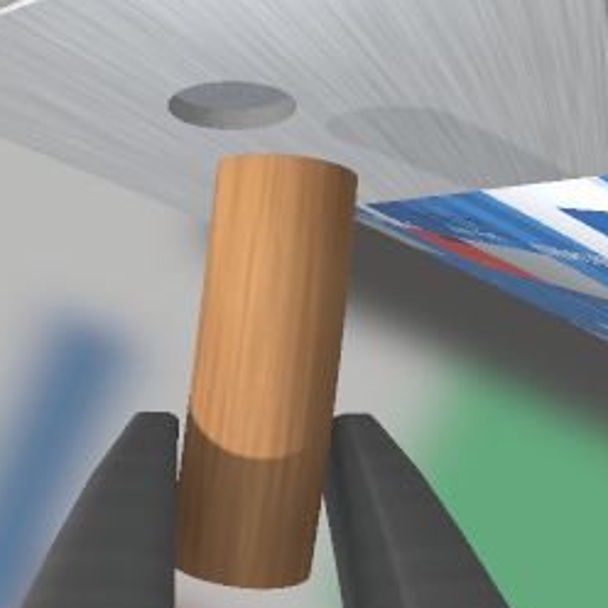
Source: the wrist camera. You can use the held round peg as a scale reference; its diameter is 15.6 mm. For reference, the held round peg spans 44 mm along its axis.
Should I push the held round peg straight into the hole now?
No. Swing the held round peg's back end 6° to the right and 4° toward the viewer, pivoting on its leading end. Shift the held round peg 6 mm to the left and 5 mm away from the viewer. Then guide it straight in.
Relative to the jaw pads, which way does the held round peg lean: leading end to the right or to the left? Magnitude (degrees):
right, 6°
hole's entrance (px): x=232, y=107
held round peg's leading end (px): x=287, y=172
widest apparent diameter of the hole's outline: 129 px
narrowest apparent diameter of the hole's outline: 48 px
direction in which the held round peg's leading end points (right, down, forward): [0.13, -0.98, 0.16]
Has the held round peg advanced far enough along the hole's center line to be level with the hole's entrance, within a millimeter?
no
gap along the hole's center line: 10 mm
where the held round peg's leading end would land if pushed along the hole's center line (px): x=286, y=90
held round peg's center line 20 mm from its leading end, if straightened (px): x=288, y=354
